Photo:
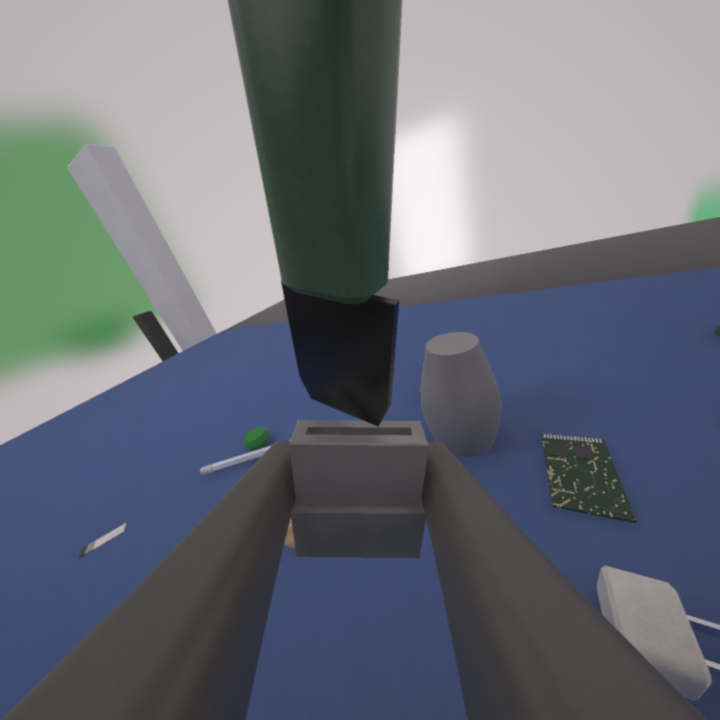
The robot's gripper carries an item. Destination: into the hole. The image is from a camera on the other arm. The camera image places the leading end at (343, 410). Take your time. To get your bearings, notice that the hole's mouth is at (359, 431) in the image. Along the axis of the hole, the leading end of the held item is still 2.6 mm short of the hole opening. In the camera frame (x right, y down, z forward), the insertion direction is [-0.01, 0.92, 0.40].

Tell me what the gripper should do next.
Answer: Tilt the item's tail end 13° away from the camera, pivoting on its leading end. Roll it 29° counterclockwise, as seen from its tail end. Shift the item 4.0 mm right and 5.5 mm toward the camera. Then slide it straight in.

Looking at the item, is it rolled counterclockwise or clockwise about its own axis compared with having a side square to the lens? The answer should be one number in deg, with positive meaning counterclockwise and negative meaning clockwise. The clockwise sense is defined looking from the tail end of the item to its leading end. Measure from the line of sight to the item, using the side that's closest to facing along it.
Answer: -35

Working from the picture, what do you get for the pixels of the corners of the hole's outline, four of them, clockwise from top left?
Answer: (307, 426), (410, 427), (412, 435), (305, 434)

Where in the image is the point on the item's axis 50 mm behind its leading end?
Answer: (328, 197)

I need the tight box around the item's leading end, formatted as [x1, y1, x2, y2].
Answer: [311, 396, 380, 426]

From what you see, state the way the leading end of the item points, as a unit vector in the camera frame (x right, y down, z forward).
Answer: [0.02, 0.80, 0.60]

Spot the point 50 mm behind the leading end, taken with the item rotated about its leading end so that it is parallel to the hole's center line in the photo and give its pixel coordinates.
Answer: (339, 199)

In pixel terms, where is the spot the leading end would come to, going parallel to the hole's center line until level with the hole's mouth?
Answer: (343, 418)
